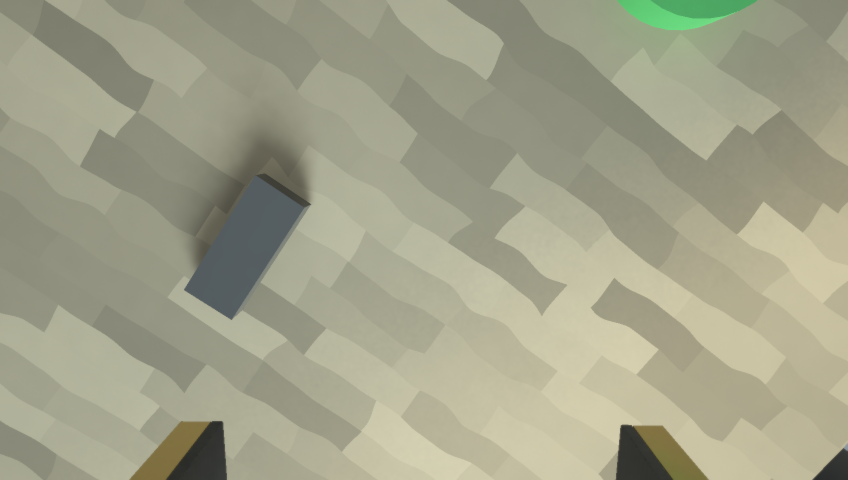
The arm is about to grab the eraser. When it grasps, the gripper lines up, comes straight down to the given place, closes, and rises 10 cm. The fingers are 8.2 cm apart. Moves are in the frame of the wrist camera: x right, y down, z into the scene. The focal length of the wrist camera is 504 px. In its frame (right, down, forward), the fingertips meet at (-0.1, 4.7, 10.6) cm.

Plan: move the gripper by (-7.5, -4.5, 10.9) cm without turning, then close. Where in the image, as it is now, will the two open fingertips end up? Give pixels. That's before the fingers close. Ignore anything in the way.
(152, 244) and (343, 246)

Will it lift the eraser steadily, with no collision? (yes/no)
yes
